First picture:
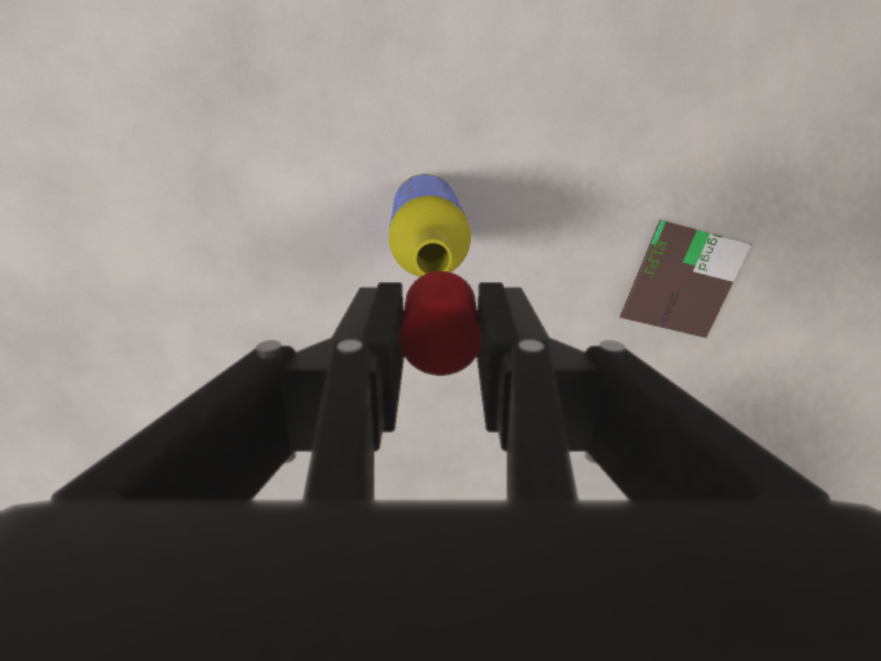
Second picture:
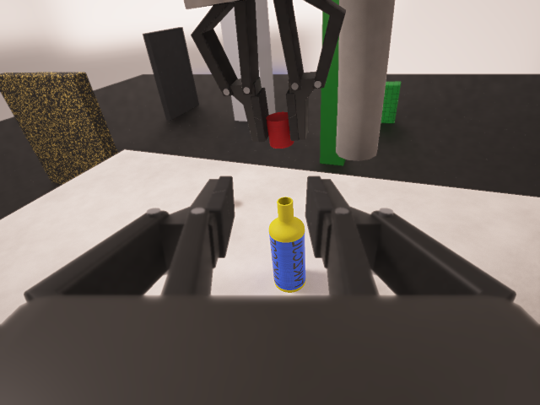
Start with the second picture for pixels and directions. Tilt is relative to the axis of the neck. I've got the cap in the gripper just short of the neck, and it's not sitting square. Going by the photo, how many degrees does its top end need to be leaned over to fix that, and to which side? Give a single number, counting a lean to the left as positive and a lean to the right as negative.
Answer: -3.3°

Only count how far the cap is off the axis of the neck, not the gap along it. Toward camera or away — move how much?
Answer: 2.6 mm toward the camera.

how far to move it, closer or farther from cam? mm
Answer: closer, 2.6 mm
